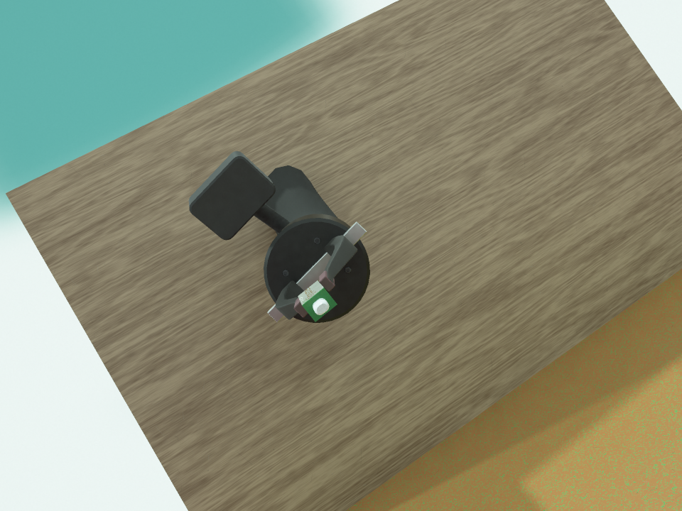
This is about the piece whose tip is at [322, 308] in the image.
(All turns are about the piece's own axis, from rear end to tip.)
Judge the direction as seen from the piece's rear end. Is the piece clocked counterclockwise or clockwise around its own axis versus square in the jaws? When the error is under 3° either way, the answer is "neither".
counterclockwise
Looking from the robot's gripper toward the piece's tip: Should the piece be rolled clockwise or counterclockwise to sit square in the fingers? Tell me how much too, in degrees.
clockwise, 8°
